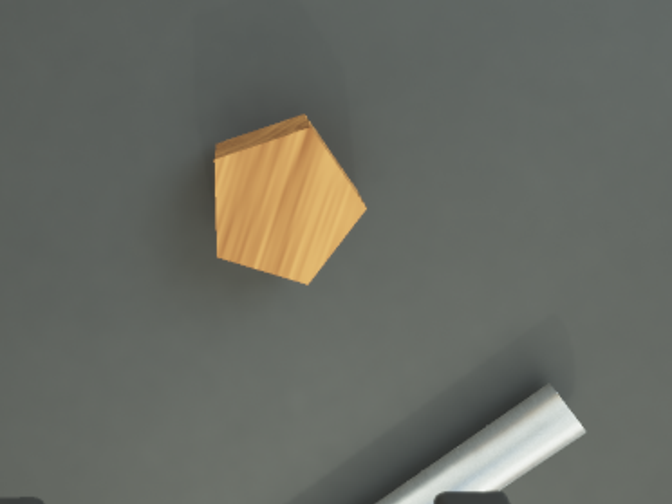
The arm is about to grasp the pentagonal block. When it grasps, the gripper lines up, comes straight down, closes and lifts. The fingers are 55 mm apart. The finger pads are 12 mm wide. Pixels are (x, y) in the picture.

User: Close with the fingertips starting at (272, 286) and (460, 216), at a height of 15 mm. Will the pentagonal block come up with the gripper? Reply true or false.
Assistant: false
